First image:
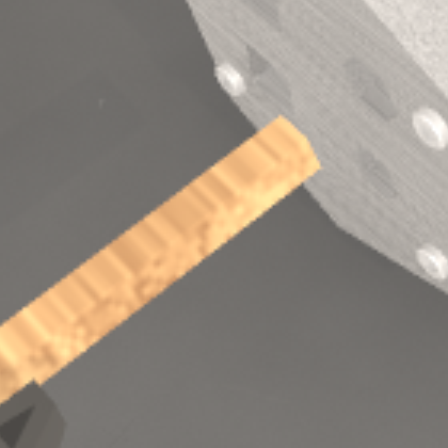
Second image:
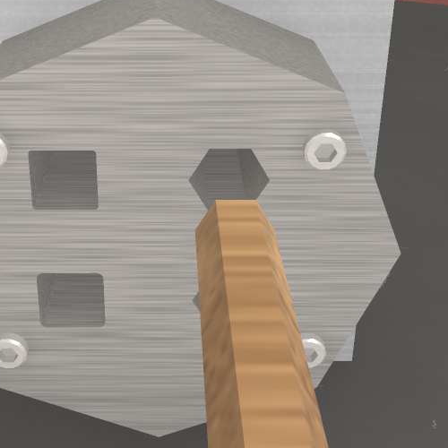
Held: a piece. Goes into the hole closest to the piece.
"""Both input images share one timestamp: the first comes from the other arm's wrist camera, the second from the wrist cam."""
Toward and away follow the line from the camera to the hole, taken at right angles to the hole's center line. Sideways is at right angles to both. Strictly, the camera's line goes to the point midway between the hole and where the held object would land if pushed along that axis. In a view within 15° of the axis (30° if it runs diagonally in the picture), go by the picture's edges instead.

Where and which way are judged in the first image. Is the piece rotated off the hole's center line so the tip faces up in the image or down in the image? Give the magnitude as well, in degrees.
0°
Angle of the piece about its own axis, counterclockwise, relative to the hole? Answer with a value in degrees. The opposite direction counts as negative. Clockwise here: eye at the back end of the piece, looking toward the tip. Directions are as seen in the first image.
0
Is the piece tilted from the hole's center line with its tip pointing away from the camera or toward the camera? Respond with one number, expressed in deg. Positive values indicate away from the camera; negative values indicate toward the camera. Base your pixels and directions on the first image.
1
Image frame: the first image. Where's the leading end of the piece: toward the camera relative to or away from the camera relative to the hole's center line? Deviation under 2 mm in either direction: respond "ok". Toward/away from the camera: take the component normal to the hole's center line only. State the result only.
ok
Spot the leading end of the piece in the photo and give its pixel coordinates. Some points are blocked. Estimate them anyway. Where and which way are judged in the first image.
(295,145)
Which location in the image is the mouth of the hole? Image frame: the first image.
(368,90)
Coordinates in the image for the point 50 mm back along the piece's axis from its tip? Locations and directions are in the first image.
(19,355)
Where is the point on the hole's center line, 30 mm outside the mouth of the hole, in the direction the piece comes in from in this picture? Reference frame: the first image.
(212,211)
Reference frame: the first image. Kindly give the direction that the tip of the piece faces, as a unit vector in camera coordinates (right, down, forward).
[0.72, -0.53, 0.46]
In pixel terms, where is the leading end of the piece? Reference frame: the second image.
(234,229)
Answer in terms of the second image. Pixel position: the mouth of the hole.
(229,180)
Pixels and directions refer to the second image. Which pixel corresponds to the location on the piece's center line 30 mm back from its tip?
(259,391)
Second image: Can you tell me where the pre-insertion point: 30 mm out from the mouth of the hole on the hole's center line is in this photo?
(247,303)
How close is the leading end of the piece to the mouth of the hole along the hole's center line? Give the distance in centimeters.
1.4 cm
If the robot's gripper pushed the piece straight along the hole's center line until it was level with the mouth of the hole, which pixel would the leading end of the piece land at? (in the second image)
(227,180)
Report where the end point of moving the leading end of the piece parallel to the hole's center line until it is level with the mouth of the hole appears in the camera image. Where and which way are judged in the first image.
(367,89)
